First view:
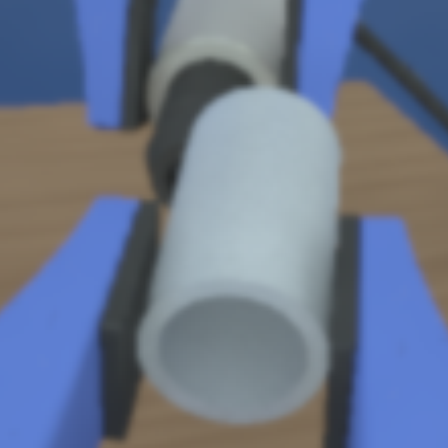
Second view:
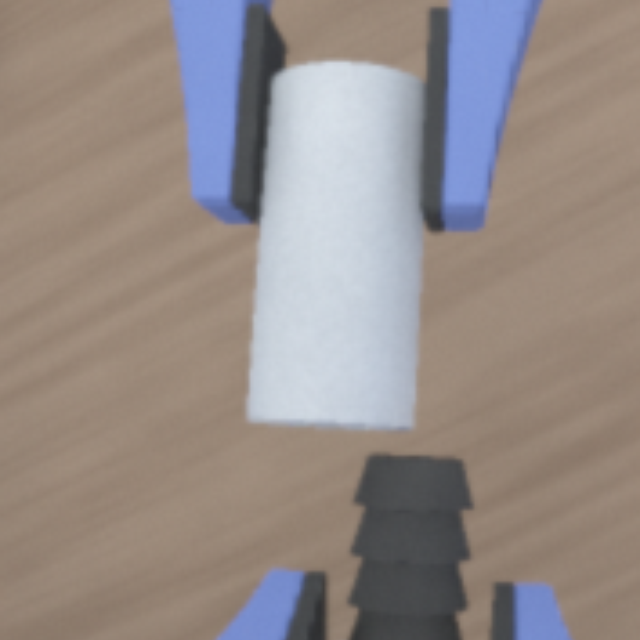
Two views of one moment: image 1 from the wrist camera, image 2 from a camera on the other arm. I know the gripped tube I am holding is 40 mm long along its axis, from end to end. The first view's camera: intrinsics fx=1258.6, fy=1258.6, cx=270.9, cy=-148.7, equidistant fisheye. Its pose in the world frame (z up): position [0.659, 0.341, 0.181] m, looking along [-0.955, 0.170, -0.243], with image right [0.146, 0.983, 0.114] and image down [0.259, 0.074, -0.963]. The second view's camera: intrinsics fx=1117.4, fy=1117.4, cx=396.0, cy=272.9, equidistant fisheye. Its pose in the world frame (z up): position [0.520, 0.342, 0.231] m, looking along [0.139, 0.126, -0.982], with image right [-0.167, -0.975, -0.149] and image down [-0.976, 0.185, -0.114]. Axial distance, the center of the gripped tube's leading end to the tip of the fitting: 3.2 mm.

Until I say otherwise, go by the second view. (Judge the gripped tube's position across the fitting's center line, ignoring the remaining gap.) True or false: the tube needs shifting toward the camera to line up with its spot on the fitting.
False
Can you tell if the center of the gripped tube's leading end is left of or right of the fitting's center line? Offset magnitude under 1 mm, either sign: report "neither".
Left
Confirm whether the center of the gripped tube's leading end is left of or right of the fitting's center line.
Left
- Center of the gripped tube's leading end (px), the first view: (264, 152)
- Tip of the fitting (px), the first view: (192, 181)
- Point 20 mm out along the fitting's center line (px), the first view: (170, 264)
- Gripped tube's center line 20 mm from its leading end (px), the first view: (250, 243)
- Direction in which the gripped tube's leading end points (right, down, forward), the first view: [0.07, -0.29, 0.95]
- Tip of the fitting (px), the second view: (415, 457)
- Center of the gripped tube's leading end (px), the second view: (330, 426)
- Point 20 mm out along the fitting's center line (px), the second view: (423, 288)
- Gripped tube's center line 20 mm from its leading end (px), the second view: (340, 251)
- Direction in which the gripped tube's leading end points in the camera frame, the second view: [-0.05, 0.99, -0.16]
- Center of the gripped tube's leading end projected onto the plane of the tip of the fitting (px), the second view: (328, 455)
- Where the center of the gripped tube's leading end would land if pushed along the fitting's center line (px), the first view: (266, 140)
